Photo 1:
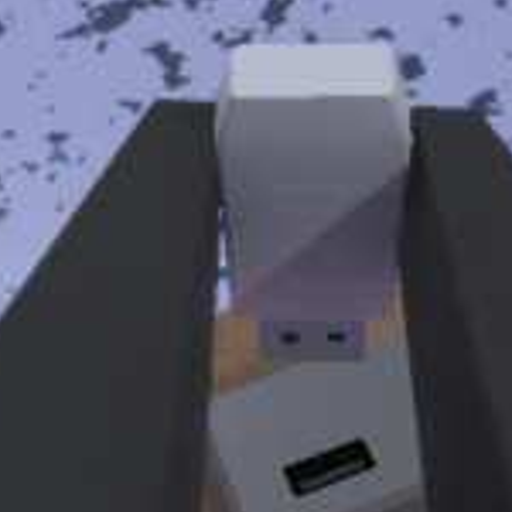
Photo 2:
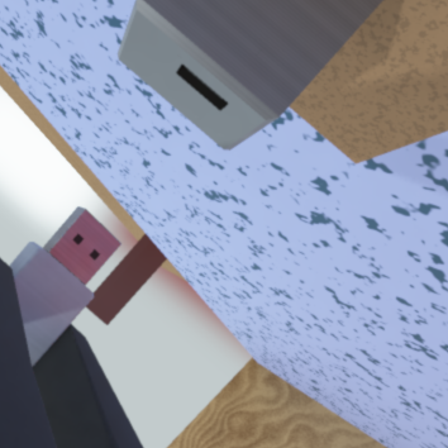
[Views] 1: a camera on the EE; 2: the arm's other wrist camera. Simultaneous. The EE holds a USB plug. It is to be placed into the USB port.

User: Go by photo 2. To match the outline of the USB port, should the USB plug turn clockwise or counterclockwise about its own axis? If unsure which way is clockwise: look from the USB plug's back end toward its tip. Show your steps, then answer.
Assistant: Across its tip, its midline runs from [81, 206] to [118, 241]
Matched to the USB port, that would run from [79, 206] to [121, 242]
So it's rolled about 23° clockwise
So: Counterclockwise
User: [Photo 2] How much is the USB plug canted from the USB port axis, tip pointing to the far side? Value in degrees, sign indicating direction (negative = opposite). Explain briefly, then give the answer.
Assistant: If it were straight, the USB plug would be seen about 82° from end-on
It's seen about 82° from end-on
Its back end leans 82 - 82 = 0°
So: 0
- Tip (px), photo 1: [312, 347]
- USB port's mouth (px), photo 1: [329, 467]
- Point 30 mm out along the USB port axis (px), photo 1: [331, 357]
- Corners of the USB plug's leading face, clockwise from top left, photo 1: [262, 330], [363, 330], [364, 363], [261, 363]
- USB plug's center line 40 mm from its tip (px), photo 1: [312, 117]
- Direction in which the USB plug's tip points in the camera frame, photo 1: [0.03, 0.62, 0.79]
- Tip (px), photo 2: [100, 224]
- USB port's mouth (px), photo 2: [201, 87]
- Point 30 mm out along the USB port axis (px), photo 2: [104, 201]
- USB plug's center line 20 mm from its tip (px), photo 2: [39, 295]
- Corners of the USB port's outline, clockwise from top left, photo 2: [182, 63], [229, 103], [220, 111], [175, 72]
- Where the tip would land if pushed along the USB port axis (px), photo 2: [210, 95]
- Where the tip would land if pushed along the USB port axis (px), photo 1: [313, 473]
